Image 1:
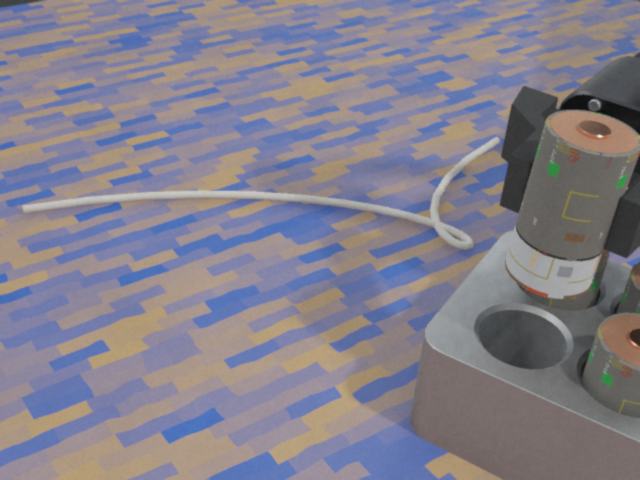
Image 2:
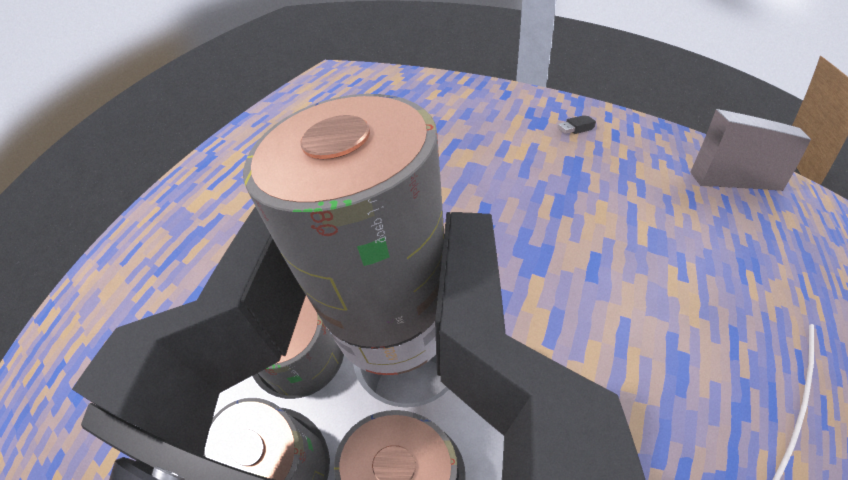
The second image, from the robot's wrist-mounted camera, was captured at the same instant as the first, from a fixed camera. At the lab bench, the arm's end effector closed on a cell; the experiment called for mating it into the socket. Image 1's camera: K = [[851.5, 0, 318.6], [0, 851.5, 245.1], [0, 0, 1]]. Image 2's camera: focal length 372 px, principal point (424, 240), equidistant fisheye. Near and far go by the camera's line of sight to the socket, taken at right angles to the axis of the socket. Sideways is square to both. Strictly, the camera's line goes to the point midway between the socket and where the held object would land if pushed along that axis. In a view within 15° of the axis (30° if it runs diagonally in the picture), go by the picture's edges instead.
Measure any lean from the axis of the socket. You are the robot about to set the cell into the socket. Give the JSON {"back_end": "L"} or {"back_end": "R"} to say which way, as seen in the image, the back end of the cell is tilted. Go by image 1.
{"back_end": "R"}
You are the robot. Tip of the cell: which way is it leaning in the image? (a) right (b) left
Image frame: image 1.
b
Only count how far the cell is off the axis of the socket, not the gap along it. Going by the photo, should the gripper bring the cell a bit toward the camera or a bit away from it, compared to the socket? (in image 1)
A bit toward the camera, 3 mm.
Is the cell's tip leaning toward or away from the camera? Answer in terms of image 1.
It's leaning toward the camera.
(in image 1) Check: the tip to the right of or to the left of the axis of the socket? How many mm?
3 mm right
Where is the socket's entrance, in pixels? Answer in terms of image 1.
(523, 334)
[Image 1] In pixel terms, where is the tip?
(547, 272)
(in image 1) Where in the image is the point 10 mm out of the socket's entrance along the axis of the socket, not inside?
(528, 316)
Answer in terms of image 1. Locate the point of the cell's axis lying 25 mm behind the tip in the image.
(565, 218)
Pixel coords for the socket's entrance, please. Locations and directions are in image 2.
(407, 355)
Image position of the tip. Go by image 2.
(391, 321)
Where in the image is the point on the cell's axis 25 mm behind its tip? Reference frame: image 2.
(374, 270)
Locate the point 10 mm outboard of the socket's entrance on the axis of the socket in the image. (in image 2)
(405, 342)
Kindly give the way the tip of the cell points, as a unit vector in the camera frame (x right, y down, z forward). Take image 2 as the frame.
[0.08, 0.65, 0.75]
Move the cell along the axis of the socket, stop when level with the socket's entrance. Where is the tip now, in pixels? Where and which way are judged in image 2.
(401, 364)
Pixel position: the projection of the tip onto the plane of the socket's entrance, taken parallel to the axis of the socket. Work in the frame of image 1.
(531, 331)
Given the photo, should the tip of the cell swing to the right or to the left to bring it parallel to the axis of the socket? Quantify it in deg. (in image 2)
2.8 degrees left
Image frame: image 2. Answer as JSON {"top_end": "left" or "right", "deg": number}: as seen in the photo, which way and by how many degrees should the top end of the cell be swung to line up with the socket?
{"top_end": "right", "deg": 2.8}
